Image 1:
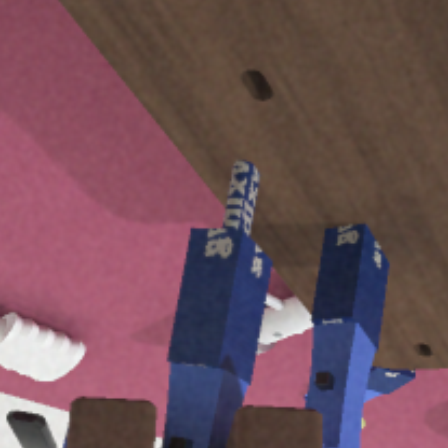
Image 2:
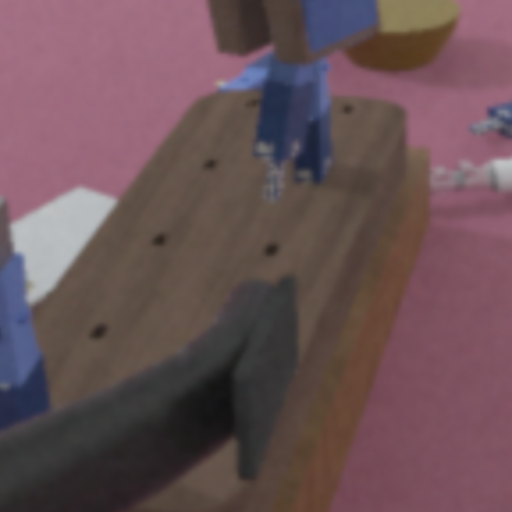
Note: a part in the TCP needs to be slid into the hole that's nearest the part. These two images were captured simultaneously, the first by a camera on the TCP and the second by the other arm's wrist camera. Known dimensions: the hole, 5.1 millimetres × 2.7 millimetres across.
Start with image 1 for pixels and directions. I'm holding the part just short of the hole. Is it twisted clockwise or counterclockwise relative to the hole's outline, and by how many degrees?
Clockwise, 10 degrees.
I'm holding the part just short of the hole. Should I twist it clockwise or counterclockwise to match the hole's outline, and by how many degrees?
Counterclockwise, 10 degrees.
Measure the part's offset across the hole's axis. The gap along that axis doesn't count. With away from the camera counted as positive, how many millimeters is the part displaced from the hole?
1 mm
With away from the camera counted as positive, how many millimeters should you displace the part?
-1 mm
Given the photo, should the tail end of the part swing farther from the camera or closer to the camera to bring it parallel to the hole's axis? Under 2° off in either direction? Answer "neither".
Closer
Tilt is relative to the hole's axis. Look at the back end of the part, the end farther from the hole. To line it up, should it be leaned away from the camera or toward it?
Toward it
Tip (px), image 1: (247, 168)
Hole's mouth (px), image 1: (257, 85)
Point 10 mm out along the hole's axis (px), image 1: (242, 160)
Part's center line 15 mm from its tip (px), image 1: (223, 300)
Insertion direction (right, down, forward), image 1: [0.20, -0.93, 0.30]
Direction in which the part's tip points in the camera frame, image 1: [0.18, -0.98, 0.06]
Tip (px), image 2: (272, 199)
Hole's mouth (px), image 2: (271, 249)
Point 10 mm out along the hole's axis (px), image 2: (269, 202)
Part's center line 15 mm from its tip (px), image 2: (283, 122)
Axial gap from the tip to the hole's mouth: 10 mm
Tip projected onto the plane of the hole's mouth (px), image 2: (274, 245)
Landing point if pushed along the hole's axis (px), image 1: (261, 94)
